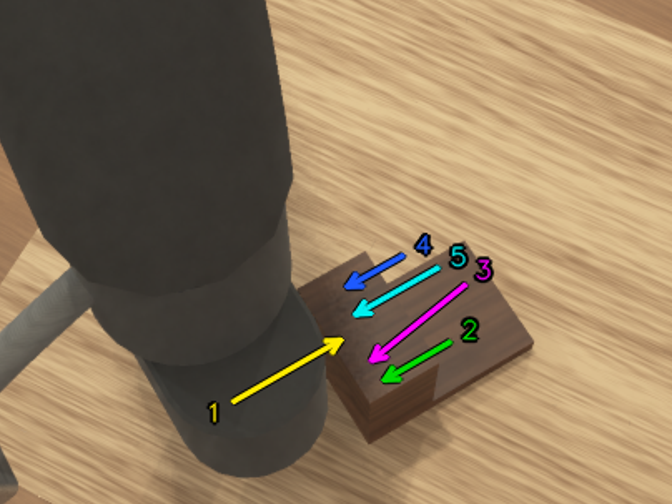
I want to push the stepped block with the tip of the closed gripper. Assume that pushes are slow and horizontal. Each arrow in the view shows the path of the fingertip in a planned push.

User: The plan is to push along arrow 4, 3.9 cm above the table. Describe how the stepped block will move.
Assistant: It slides, and turns counterclockwise by about 20° (seen from above).
